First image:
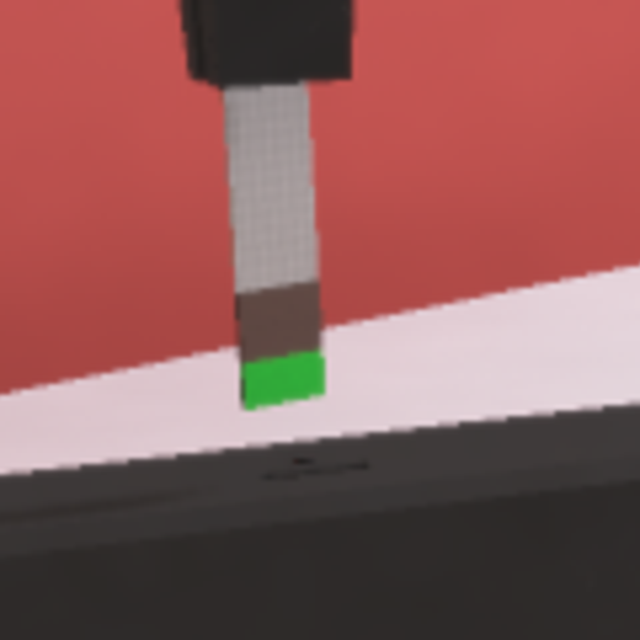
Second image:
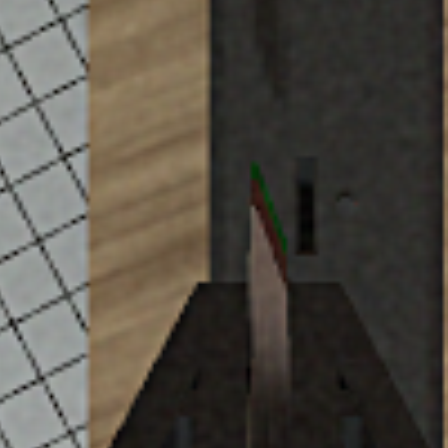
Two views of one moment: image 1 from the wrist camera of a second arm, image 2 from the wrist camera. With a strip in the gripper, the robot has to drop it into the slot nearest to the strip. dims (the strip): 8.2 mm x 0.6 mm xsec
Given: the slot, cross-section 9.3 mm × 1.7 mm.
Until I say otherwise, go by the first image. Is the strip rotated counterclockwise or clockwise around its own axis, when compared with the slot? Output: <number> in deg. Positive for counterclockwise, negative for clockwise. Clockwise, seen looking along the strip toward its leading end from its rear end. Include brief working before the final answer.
Across its leading end, its midline runs from [243, 410] to [324, 394]
Matched to the slot, that would run from [237, 407] to [331, 397]
So it's rolled about 20° counterclockwise
Answer: 20
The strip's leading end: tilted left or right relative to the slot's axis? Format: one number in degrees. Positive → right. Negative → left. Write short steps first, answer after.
Leading end at [284, 402]
20 mm back along its center line: [269, 166]
If it were straight, that would be at [269, 166]
The difference has a component of 0.0 px left
At about 12.11 px/mm, that's 0.0 / 12.11 = 0.0 mm
Its rear end leans asin(0.0 / 20) = 0° that way
Answer: 0
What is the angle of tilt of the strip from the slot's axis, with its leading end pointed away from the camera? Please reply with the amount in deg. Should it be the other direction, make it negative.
0
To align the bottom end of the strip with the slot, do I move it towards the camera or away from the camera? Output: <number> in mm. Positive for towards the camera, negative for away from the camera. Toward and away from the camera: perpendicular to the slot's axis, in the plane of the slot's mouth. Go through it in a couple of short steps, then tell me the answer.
The first image: leading end at [284, 402], slot at [316, 470]
The second image: leading end at [268, 202], slot at [305, 205]
Let g be the gap along the axis, d the offset away from the first image's camera, and s the offset to the right in the first image
s ≈ -2.4 mm
In the first image it looks 5.9 mm out along the axis: 0.97 g + 0.23 d = 5.9
In the second image it looks -3.5 mm across the axis (right is positive): 0.96 d - 0.28 s = -3.5
Solving: g = 7.1 mm, d = -4.3 mm
Answer: -4.3
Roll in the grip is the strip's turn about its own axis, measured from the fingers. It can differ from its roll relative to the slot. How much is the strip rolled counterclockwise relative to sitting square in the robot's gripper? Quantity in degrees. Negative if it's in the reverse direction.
20
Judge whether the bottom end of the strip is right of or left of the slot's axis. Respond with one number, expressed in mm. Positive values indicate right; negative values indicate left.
-2.4
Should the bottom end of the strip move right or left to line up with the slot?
Right
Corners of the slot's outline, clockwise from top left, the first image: [261, 474], [364, 462], [370, 466], [266, 478]
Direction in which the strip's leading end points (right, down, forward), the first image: [0.05, 0.97, 0.25]
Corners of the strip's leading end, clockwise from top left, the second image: [250, 163], [256, 160], [286, 241], [280, 244]
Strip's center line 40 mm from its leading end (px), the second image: [268, 437]
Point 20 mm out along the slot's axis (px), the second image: [310, 302]
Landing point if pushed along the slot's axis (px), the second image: [268, 172]
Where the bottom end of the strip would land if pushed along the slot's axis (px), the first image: [289, 484]
